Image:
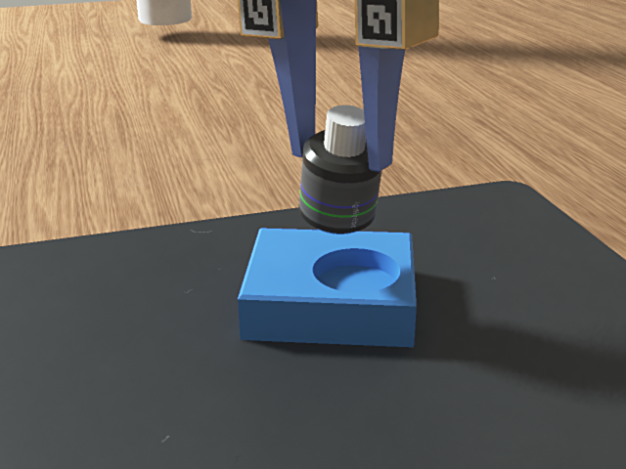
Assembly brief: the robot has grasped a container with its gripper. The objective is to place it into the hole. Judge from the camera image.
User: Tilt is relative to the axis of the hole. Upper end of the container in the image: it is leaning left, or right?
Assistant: right
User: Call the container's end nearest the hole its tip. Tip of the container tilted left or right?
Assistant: Left
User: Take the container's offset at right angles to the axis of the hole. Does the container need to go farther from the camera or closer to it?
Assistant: Closer to the camera, by 2 mm.
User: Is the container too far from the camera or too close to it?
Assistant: Too far from the camera, by 2 mm.
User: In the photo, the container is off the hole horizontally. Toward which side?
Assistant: The left side
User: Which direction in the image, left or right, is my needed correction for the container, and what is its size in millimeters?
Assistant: Right, 8 mm
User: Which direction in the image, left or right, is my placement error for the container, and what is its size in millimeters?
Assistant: Left, 8 mm
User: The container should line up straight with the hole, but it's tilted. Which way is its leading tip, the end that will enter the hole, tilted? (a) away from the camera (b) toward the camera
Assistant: a
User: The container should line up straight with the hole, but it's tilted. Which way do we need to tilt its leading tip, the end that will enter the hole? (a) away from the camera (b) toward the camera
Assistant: b
